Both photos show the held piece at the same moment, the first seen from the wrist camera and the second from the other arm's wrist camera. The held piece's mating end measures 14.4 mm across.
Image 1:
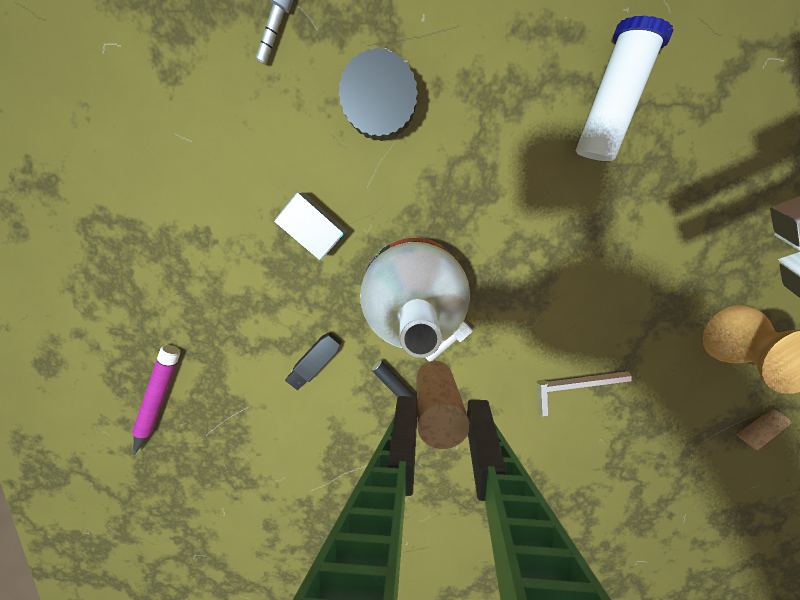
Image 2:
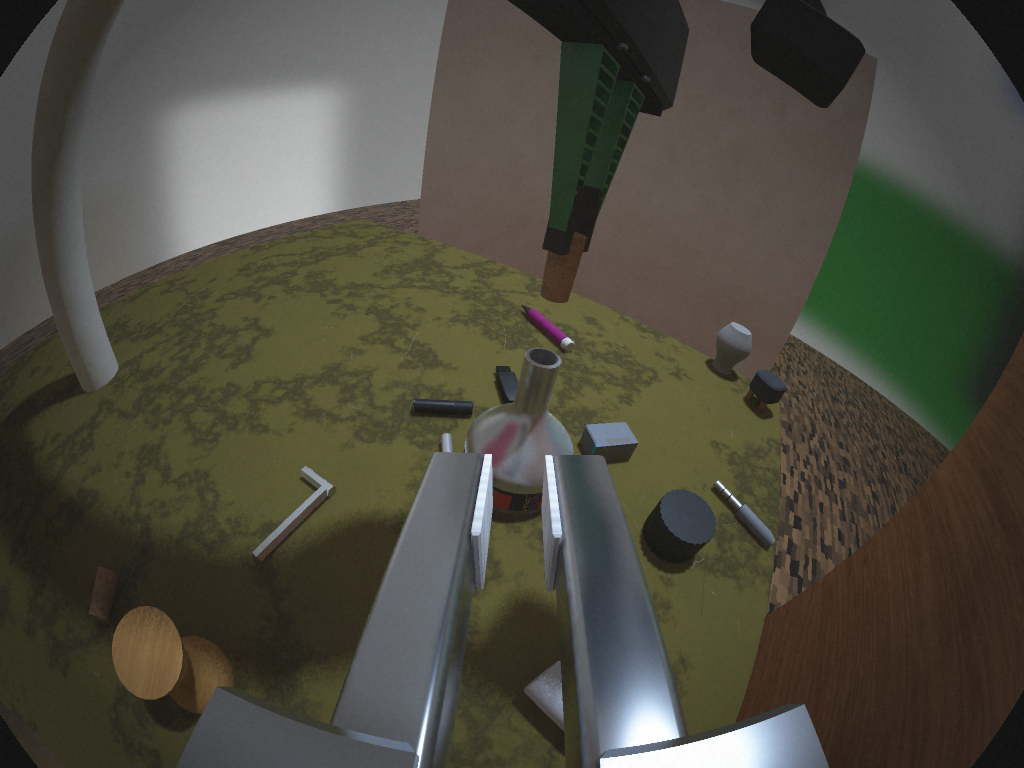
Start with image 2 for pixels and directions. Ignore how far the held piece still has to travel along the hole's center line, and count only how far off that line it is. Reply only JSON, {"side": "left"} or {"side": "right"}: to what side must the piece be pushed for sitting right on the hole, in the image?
{"side": "right"}

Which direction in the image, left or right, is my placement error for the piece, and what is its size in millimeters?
Left, 1.8 mm

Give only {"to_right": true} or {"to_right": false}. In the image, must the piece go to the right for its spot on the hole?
{"to_right": true}

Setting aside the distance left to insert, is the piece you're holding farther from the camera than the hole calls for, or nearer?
Nearer

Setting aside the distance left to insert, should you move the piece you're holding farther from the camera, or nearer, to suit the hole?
Farther
